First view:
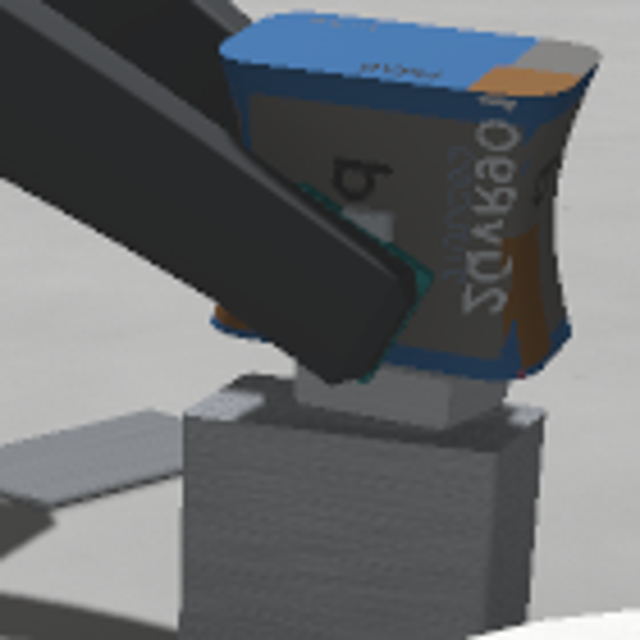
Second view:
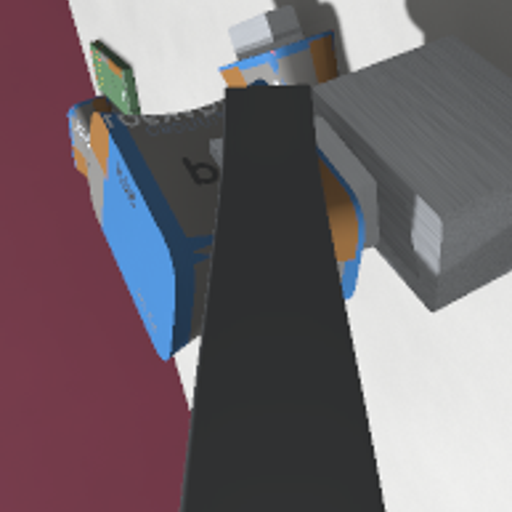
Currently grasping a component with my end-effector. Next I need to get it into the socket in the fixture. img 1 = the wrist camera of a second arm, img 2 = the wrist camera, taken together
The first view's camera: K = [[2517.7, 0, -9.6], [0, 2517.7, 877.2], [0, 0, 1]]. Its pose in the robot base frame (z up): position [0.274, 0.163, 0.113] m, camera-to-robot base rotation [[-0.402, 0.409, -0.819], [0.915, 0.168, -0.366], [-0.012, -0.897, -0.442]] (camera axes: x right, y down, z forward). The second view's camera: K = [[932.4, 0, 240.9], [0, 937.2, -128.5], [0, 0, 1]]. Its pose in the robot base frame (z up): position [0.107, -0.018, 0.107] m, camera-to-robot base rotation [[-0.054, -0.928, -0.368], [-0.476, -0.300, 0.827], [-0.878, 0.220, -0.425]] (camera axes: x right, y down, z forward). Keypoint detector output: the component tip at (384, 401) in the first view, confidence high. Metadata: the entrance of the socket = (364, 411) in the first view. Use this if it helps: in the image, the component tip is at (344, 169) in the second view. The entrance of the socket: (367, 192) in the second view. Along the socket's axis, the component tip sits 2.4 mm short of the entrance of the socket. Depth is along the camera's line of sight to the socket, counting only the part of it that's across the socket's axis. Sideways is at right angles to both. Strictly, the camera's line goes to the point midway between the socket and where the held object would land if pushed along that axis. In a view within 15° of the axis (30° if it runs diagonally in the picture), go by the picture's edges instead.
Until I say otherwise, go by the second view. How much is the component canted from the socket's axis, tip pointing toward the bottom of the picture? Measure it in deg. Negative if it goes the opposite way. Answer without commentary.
7.0
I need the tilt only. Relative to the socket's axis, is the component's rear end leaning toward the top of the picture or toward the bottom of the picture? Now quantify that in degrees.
7.0 degrees up
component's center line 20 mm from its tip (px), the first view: (396, 229)
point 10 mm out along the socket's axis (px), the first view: (369, 325)
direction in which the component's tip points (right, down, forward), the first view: [0.02, 0.83, 0.56]
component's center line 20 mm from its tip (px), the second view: (239, 197)
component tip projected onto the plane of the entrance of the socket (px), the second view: (356, 164)
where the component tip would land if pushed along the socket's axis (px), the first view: (383, 422)
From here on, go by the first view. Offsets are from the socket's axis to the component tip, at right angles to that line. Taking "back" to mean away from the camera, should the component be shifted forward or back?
back
